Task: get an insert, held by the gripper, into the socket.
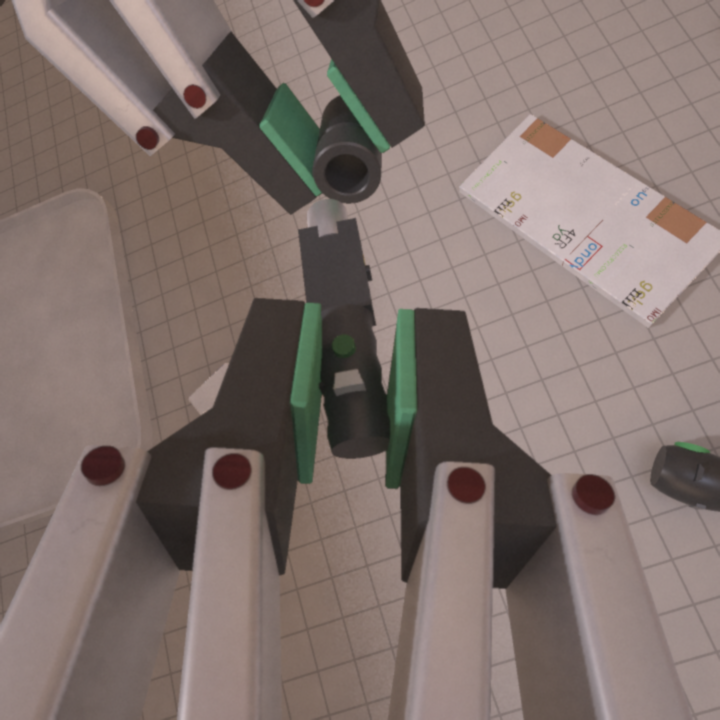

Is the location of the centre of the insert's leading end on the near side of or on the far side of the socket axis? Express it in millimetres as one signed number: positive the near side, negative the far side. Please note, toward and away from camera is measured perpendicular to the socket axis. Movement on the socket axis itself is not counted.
-1.8
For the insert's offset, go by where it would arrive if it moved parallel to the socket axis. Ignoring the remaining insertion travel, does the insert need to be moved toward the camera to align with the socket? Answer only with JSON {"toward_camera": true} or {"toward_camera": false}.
{"toward_camera": true}
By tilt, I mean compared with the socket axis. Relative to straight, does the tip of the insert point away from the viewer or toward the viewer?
toward
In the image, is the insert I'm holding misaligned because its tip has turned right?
No
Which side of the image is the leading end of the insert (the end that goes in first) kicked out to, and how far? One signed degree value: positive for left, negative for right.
11.8°
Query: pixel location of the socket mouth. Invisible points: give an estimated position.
(346, 175)
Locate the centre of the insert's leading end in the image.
(326, 213)
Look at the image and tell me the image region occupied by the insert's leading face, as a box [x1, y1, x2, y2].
[307, 199, 346, 226]
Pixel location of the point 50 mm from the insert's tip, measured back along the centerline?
(361, 441)
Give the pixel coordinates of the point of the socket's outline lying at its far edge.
(344, 194)
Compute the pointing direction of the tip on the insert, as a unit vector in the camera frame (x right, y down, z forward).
[-0.14, -0.87, 0.48]
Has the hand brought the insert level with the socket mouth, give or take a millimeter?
No
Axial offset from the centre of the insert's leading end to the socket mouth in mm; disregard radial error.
12.0 mm
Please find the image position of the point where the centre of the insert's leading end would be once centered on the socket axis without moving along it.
(343, 208)
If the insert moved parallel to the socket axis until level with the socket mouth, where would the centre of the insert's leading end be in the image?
(331, 180)
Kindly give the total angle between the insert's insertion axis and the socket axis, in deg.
14.9 deg
